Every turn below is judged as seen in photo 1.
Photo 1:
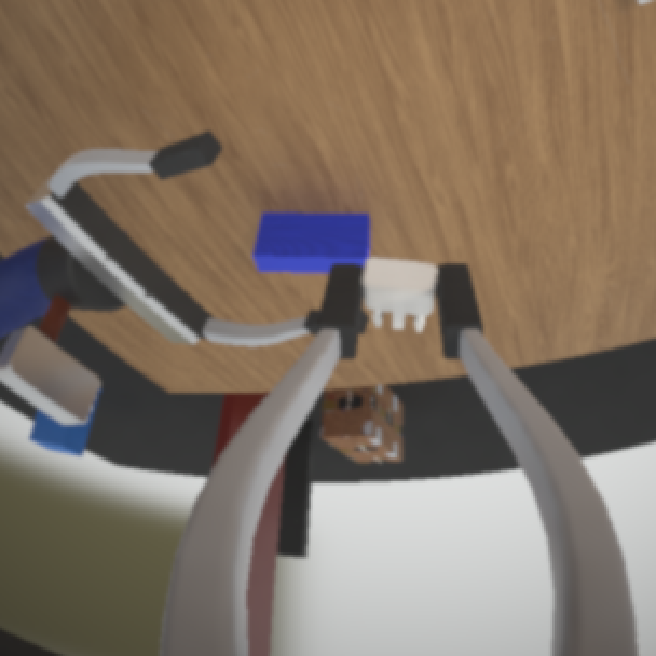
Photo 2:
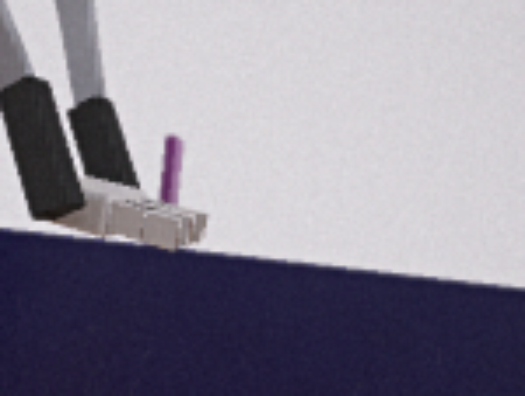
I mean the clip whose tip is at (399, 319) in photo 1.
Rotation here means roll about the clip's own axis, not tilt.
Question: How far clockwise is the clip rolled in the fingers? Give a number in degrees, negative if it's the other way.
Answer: 7
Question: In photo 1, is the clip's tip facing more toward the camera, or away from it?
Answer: away
